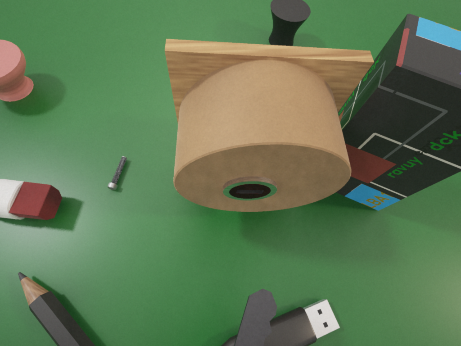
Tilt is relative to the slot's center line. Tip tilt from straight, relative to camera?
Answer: 6.2° away from the camera.
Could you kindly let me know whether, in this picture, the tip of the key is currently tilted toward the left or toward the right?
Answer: The tip is tilted toward the right.
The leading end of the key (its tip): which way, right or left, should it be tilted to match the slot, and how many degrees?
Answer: Left, 20.4°
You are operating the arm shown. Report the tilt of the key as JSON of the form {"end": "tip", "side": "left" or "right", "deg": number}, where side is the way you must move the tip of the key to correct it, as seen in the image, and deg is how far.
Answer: {"end": "tip", "side": "left", "deg": 20.4}
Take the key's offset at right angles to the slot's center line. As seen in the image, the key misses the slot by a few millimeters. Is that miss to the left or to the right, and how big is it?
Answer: To the right, 3.3 mm
